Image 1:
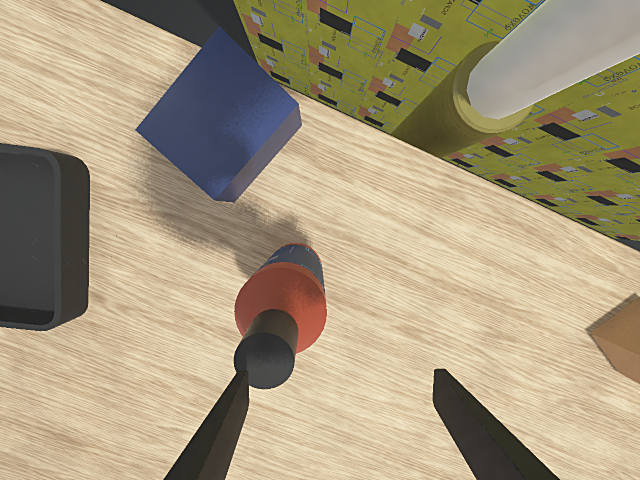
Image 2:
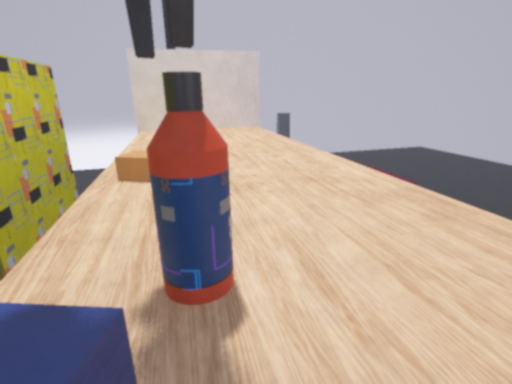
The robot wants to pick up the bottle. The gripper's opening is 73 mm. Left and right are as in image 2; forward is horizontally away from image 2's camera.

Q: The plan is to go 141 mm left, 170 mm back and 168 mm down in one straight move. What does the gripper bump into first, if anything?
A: The box
